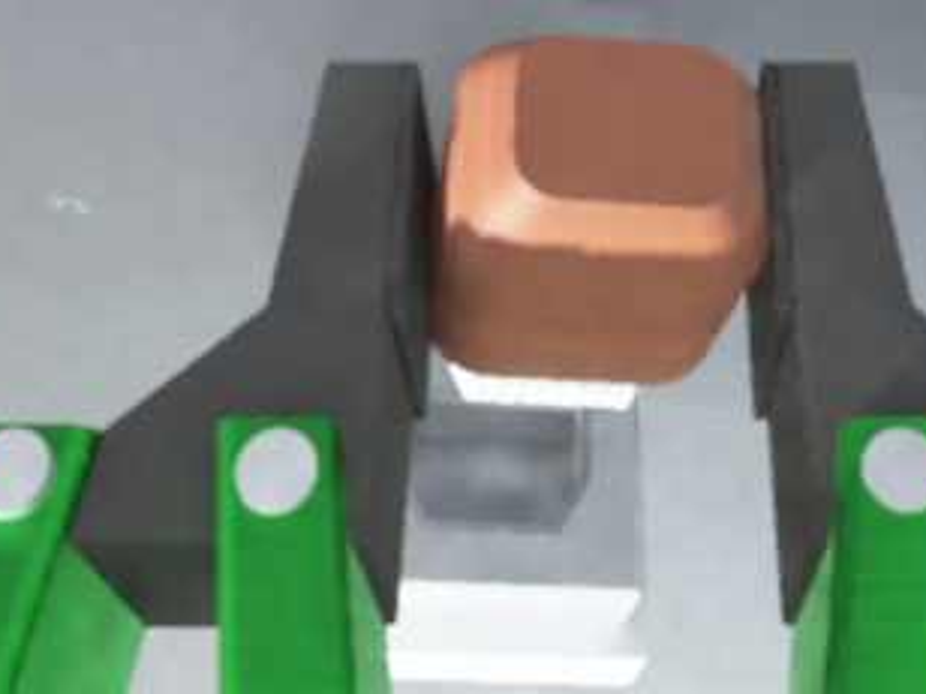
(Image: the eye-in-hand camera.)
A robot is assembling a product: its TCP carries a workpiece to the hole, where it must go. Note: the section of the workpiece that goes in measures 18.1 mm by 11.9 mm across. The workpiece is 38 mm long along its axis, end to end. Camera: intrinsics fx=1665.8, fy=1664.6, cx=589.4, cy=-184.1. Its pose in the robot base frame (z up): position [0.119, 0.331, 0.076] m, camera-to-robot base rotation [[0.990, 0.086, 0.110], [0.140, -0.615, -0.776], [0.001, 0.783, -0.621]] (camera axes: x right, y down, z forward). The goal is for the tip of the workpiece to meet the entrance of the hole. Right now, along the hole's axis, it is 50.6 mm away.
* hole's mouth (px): [492, 460]
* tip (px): [547, 329]
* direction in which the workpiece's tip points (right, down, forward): [-0.15, 0.59, 0.79]
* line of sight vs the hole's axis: 17.9°
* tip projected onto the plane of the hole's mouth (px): [489, 511]

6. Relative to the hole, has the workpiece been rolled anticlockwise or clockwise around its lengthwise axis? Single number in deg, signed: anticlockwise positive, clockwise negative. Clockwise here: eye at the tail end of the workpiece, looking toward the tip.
0.0

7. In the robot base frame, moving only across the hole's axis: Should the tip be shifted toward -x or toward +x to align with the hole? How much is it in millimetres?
0.2 mm +x

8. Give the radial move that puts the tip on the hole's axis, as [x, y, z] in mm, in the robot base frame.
[0.2, 0.0, -5.2]

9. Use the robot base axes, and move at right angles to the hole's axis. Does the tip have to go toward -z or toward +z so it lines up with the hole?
-z

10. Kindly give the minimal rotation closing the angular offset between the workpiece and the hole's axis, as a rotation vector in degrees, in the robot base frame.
[-2, 0, 1]

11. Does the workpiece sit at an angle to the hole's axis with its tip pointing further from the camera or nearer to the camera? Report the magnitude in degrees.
1.4° further

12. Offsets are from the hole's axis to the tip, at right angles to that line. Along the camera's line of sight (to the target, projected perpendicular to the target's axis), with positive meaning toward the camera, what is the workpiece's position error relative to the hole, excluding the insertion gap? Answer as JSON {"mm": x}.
{"mm": 5.0}

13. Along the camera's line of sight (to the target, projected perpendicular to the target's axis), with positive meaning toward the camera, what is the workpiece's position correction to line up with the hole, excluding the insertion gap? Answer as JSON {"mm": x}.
{"mm": -5.0}

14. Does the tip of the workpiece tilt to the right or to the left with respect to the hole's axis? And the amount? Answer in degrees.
1.1° left
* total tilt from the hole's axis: 1.8°
